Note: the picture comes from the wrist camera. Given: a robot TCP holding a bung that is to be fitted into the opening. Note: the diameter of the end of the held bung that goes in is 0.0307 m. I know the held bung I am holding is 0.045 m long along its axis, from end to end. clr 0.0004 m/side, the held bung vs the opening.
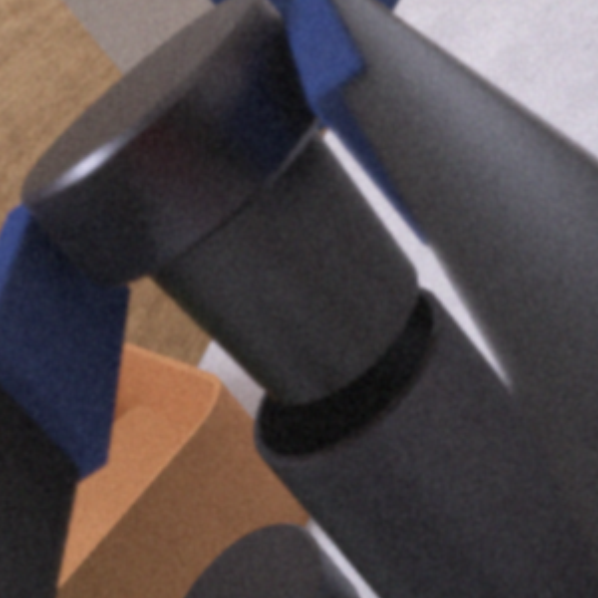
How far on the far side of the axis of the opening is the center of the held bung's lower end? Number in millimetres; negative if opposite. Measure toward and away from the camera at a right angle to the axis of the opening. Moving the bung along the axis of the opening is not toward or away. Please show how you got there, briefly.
Leading end at [338, 325], opening at [343, 367]
Gap along the axis ≈ 6.6 mm
Pushed straight in, it lands at [367, 360]
Its miss has a component of 10.6 px toward the camera
Scale that way ≈ 3.33 px/mm
Offset = 10.6 / 3.33 = 3.2 mm
Answer: -3.2

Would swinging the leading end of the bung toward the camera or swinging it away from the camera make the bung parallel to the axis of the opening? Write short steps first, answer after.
Leading end at [338, 325]
30 mm back along its center line: [204, 167]
If it were straight, that would be at [206, 162]
The difference has a component of 1.8 px toward the camera
At about 1.53 px/mm, that's 1.8 / 1.53 = 1.2 mm
Its top leans asin(1.2 / 30) = 2° that way, so its leading end points away from the camera
Answer: toward

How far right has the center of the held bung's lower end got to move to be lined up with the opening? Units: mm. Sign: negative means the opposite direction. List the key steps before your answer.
Leading end at [338, 325], opening at [343, 367]
Gap along the axis ≈ 6.6 mm
Pushed straight in, it lands at [367, 360]
Its miss has a component of 23.0 px right
Scale that way ≈ 7.01 px/mm
Offset = 23.0 / 7.01 = 3.3 mm
Answer: -3.3

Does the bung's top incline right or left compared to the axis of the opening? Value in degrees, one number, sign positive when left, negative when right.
1
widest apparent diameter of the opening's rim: 220 px
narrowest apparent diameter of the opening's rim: 103 px
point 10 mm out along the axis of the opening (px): [300, 315]
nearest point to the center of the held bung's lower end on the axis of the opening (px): [315, 333]
